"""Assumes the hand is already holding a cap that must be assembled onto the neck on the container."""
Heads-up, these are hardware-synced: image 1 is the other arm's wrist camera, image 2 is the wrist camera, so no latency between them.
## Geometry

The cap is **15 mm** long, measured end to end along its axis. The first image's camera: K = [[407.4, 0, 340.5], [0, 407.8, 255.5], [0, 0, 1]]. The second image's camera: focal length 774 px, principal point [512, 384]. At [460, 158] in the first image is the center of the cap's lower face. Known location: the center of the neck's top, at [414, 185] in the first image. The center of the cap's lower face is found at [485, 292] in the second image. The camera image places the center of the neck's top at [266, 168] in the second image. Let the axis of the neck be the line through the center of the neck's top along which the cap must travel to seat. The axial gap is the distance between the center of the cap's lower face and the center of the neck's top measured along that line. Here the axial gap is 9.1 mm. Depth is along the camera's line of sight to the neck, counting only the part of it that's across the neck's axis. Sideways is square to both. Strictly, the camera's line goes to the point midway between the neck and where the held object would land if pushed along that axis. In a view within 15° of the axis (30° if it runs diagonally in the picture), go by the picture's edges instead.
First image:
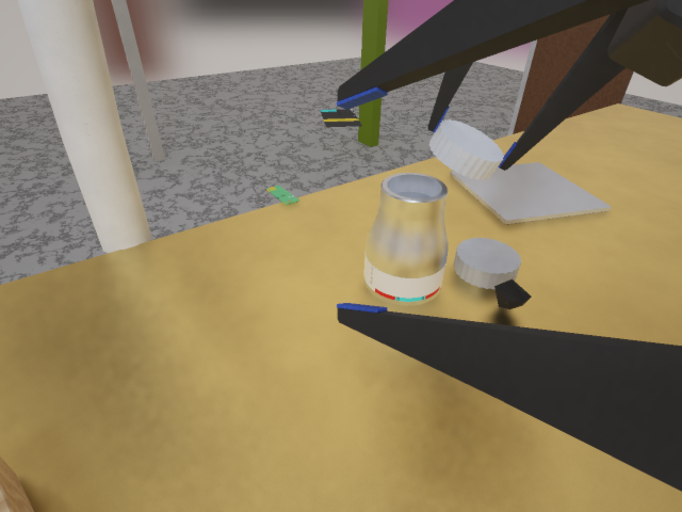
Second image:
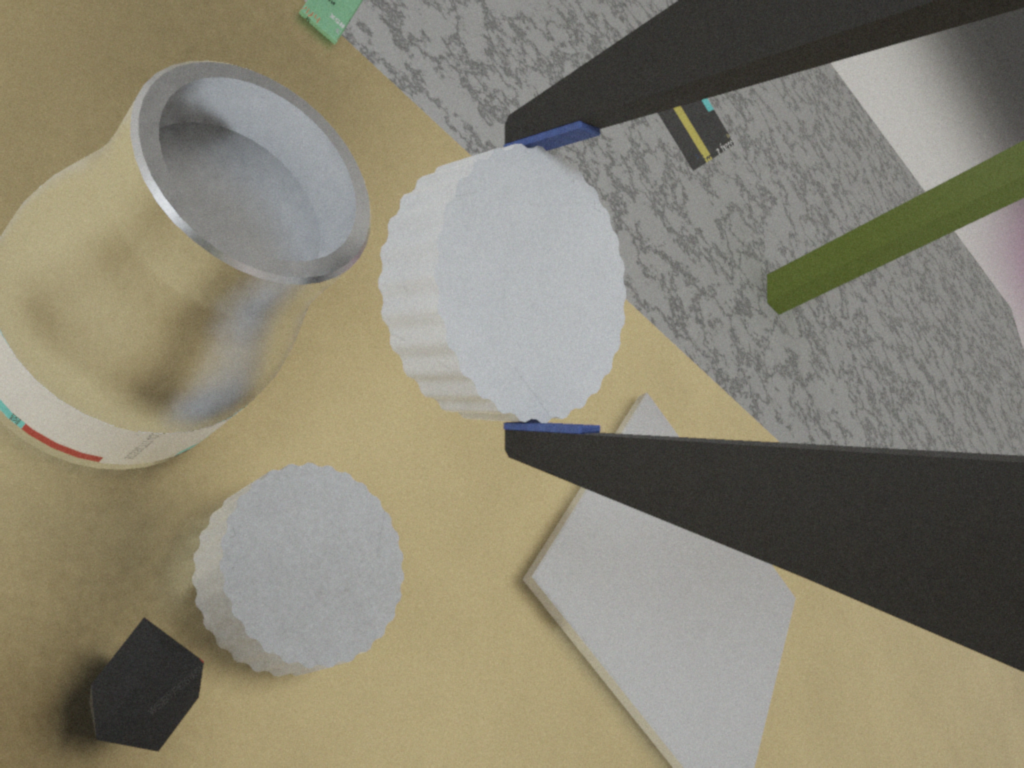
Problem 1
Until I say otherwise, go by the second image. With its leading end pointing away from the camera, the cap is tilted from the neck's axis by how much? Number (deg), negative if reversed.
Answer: 15
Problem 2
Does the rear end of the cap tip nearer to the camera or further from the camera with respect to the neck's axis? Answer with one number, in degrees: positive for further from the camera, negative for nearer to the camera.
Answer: -15
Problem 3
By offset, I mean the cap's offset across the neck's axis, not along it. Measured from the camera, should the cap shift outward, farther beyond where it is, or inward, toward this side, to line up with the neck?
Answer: Inward
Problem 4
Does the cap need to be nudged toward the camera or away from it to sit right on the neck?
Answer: Toward it
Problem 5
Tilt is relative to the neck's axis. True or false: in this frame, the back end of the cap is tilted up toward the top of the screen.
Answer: False
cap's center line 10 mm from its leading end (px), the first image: [468, 145]
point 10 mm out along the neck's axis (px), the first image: [416, 171]
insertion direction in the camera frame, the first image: [-0.01, 0.81, 0.58]
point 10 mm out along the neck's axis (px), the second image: [294, 134]
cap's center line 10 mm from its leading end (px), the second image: [522, 287]
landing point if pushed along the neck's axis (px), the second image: [455, 312]
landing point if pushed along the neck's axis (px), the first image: [457, 170]
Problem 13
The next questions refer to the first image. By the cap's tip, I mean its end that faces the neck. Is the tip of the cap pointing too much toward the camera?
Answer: No
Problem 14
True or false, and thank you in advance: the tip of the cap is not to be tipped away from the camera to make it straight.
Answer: True
